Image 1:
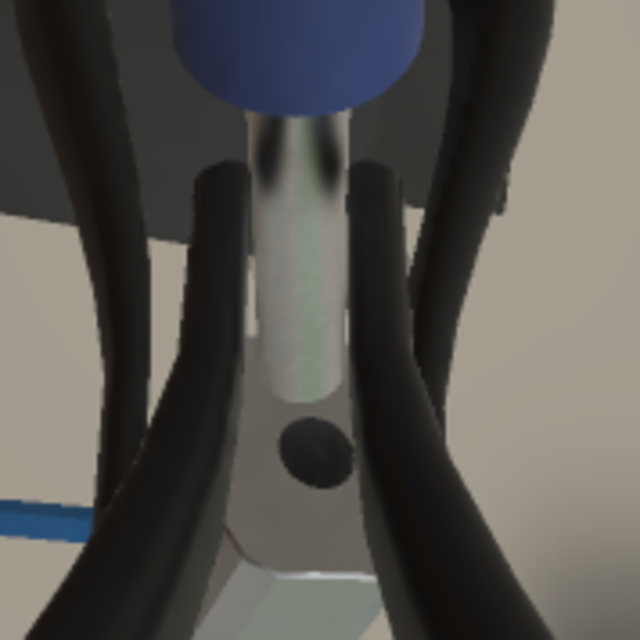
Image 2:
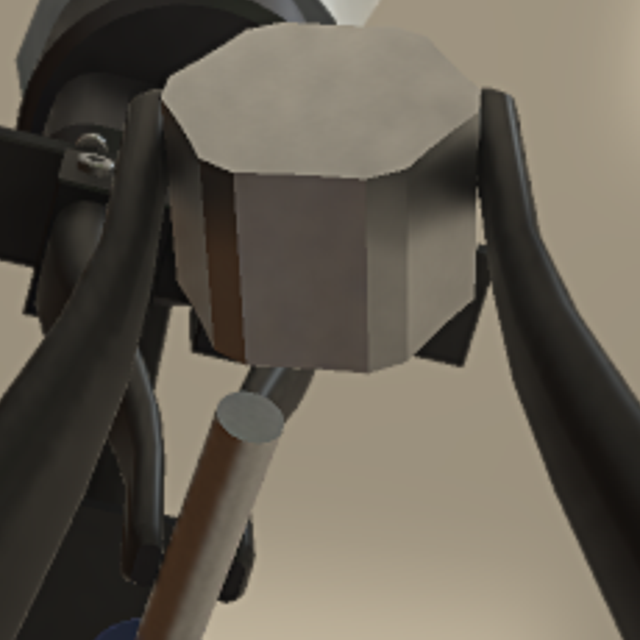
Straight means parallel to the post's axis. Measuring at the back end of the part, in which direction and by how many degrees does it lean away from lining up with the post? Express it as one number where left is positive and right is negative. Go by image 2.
+18°
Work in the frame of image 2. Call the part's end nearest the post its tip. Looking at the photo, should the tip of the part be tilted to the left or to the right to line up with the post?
To the left.
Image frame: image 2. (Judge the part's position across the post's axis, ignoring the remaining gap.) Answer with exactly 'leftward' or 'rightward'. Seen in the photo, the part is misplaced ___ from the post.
rightward
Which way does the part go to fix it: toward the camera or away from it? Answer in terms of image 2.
Away from the camera, 3.7 mm.
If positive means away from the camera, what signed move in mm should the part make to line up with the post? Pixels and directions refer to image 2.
+3.7 mm
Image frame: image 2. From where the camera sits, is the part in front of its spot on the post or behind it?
in front
